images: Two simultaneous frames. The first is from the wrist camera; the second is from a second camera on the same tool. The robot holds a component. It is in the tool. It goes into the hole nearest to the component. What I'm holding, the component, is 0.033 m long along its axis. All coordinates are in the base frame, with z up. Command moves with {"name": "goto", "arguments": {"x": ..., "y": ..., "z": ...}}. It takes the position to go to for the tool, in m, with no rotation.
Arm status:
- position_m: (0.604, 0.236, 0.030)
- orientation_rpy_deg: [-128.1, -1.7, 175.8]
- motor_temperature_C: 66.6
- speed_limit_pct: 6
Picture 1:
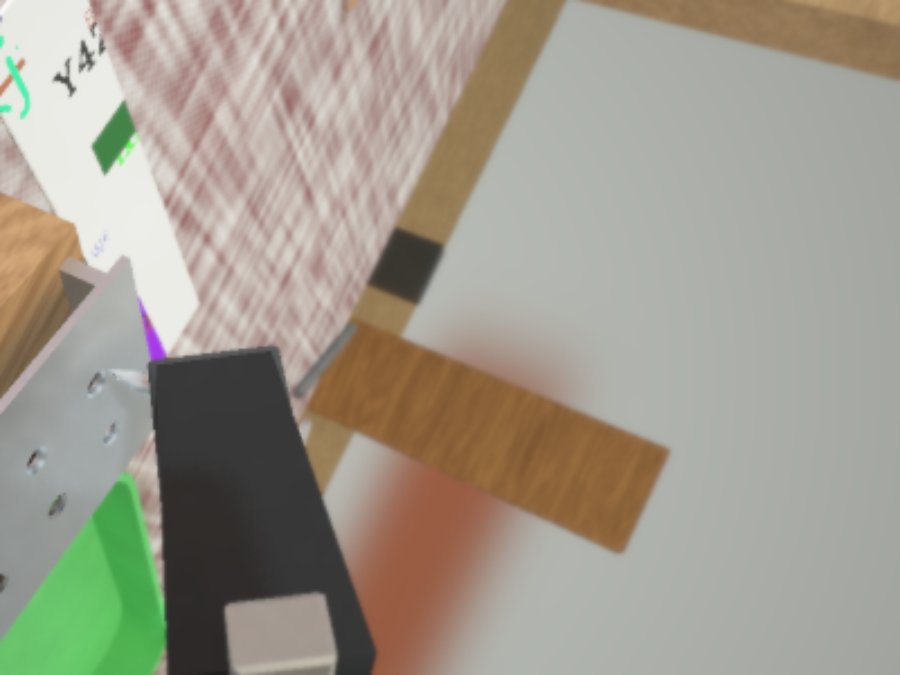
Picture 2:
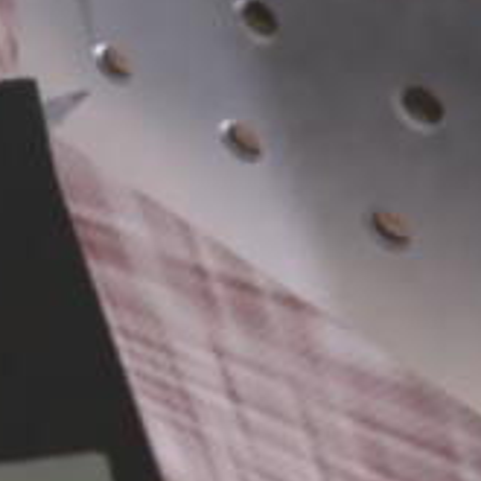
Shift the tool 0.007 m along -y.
{"name": "goto", "arguments": {"x": 0.604, "y": 0.229, "z": 0.030}}

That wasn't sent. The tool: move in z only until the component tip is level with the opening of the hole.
{"name": "goto", "arguments": {"x": 0.604, "y": 0.236, "z": 0.028}}
